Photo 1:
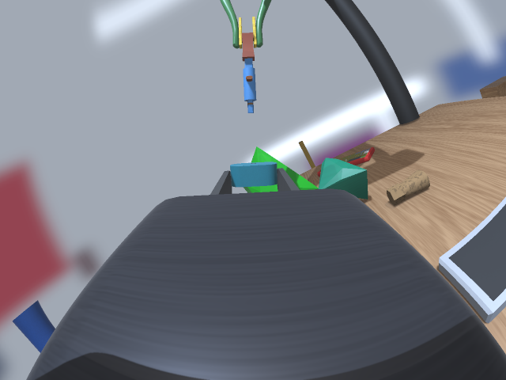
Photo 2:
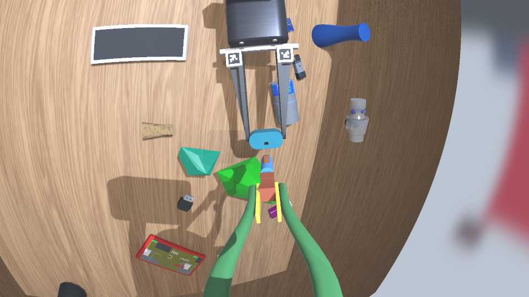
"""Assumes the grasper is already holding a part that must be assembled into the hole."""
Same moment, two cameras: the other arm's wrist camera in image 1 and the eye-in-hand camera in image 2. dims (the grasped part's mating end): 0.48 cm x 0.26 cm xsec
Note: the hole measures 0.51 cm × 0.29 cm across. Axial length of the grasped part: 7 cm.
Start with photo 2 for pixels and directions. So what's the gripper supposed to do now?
It's lined up and straight, so guide it straight in.
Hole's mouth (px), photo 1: [253, 163]
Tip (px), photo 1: [250, 113]
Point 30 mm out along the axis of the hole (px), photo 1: [251, 125]
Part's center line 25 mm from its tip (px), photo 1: [249, 82]
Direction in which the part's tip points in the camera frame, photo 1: [0.05, 0.97, 0.25]
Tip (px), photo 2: [266, 156]
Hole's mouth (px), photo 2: [266, 143]
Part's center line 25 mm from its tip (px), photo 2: [266, 166]
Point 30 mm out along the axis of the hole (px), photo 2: [266, 152]
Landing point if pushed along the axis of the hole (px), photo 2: [266, 143]
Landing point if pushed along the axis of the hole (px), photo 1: [253, 163]
